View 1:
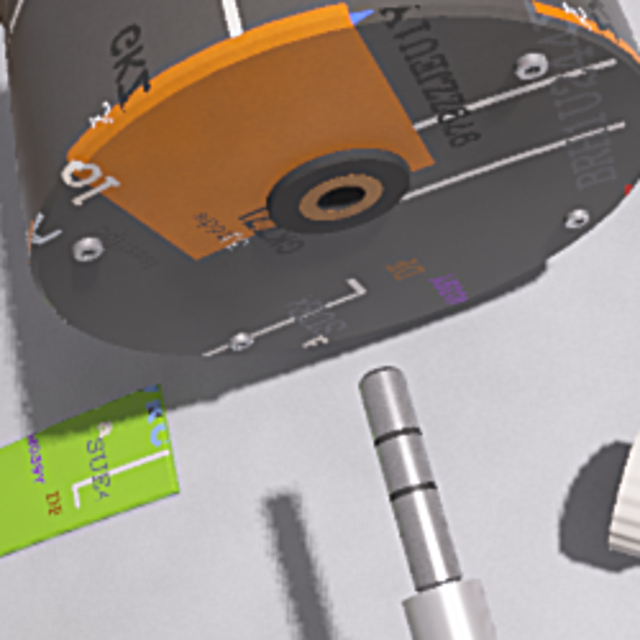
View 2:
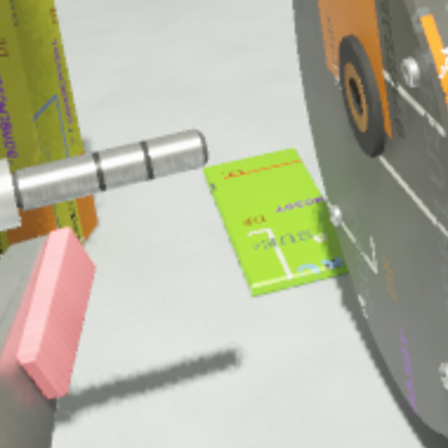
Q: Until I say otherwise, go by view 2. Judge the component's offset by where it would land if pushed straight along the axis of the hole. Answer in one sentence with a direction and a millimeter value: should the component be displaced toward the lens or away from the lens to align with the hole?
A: It should be displaced 3.1 mm toward the lens.
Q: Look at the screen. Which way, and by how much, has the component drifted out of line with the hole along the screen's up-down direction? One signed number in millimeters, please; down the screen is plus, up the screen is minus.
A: +2.1 mm
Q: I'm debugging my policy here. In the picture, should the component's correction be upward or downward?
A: Upward
